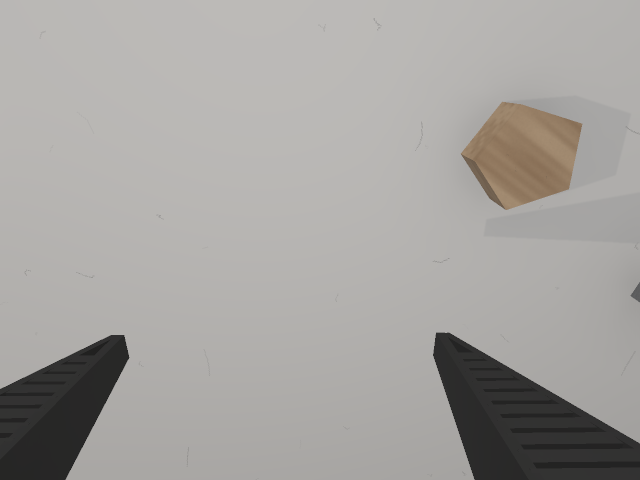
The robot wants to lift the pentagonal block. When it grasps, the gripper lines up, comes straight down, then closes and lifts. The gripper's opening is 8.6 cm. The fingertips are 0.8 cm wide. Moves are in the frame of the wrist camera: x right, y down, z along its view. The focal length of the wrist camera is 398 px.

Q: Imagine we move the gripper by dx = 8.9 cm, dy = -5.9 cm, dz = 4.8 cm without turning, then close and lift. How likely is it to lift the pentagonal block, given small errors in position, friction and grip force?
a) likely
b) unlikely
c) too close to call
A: a
